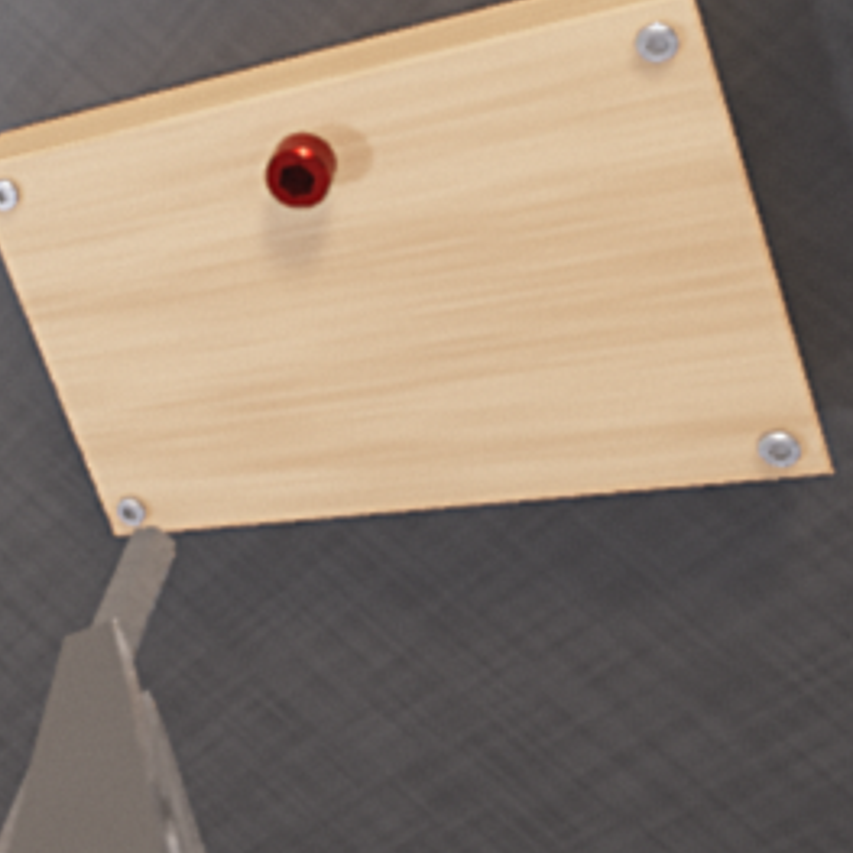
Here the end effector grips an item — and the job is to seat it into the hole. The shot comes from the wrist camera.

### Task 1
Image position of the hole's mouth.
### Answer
(296, 180)
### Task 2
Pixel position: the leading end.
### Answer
(154, 542)
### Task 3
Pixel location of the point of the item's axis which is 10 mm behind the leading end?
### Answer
(123, 617)
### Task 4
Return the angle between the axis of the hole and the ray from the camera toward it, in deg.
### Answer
26
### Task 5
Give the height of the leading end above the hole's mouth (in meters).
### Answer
0.0675
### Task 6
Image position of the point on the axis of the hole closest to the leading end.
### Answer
(172, 467)
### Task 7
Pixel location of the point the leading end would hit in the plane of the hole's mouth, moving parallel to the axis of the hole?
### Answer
(282, 236)
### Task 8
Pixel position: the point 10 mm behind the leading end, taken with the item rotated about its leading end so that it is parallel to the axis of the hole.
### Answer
(123, 614)
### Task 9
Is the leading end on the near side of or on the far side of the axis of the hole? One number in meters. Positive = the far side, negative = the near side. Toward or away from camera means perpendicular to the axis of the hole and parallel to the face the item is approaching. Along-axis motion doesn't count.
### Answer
0.0093
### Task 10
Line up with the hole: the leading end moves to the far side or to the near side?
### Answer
Near side
